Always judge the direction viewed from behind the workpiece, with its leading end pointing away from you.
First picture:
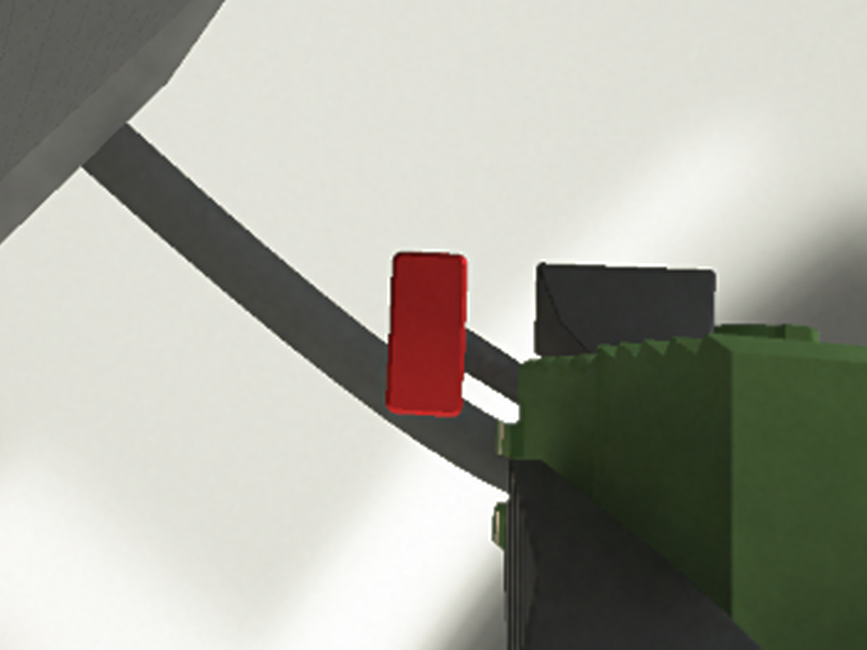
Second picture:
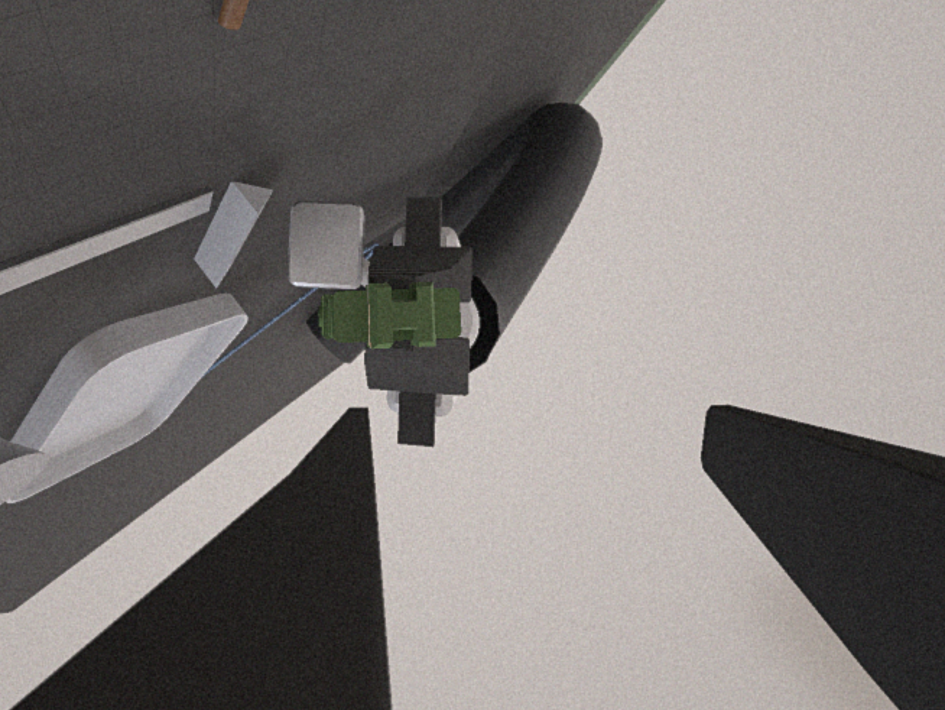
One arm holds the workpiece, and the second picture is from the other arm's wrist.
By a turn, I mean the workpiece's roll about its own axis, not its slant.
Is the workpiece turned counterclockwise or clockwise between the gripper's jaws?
clockwise
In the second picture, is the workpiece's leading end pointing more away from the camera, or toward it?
toward
